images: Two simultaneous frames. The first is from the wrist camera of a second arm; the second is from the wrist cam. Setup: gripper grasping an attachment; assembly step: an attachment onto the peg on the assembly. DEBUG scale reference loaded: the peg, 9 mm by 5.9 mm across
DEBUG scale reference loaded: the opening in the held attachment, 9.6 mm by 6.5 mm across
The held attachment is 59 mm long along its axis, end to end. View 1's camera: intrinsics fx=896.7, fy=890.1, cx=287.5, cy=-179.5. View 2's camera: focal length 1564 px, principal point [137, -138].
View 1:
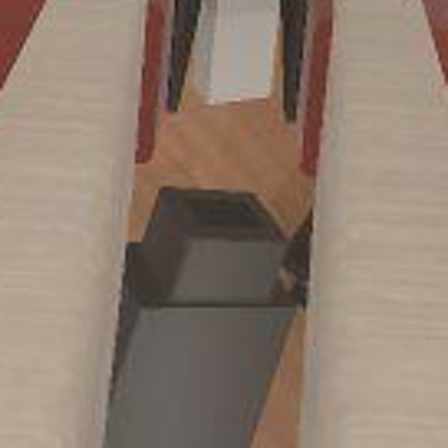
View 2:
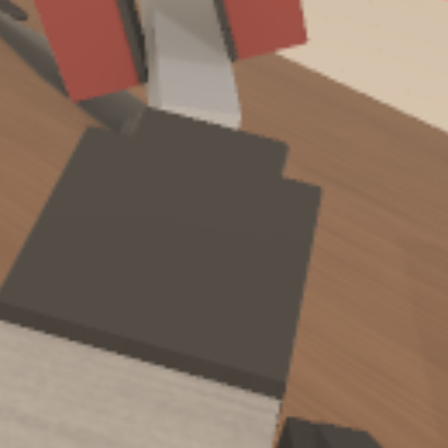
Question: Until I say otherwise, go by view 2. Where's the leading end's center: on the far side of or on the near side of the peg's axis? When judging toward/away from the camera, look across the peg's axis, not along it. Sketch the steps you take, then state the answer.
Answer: View 2: leading end at [204, 175], peg at [196, 133]
View 1: leading end at [223, 212], peg at [231, 90]
Let g be the gap along the axis, d the offset away from view 2's camera, and s the offset to the right in view 2
s ≈ 0.2 mm
In view 2 it looks 4.3 mm out along the axis: 0.48 g + 0.88 d = 4.3
In view 1 it looks 15.7 mm out along the axis: 0.9 g - 0.43 d - 0.05 s = 15.7
Solving: g = 15.7 mm, d = -3.7 mm
Answer: near side

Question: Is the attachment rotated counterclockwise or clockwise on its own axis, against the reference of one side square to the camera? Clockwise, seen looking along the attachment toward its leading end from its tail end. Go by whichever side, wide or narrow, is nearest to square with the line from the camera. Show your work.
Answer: Across its leading end, its midline runs from [131, 156] to [278, 195]
Square to the camera, that would run from [133, 149] to [276, 202]
So it's rolled about 6° counterclockwise
Answer: counterclockwise

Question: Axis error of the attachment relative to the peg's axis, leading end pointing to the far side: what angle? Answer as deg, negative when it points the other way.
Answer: 5

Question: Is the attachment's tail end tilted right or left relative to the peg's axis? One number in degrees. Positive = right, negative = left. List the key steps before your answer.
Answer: Leading end at [204, 175]
30 mm back along its center line: [147, 342]
If it were straight, that would be at [230, 361]
The difference has a component of 79.9 px left
At about 12.1 px/mm, that's 79.9 / 12.1 = 6.6 mm
Its tail end leans asin(6.6 / 30) = 13° that way, so its leading end points right
Answer: -13
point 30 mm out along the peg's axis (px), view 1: [210, 290]
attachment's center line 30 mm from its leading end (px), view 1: [156, 418]
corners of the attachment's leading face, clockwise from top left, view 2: [142, 103], [291, 142], [265, 247], [121, 208]
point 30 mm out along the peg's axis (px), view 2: [217, 289]
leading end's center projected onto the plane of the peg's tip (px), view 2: [194, 103]
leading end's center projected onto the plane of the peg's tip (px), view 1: [235, 103]
